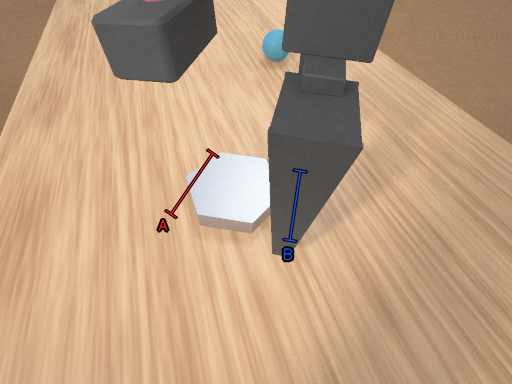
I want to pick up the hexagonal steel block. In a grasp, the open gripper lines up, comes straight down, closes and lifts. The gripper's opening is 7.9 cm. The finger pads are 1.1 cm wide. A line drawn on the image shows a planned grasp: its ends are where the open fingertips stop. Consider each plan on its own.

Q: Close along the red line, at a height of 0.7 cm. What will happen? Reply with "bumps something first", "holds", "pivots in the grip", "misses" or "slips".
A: slips

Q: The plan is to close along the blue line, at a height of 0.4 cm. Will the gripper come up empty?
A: Yes
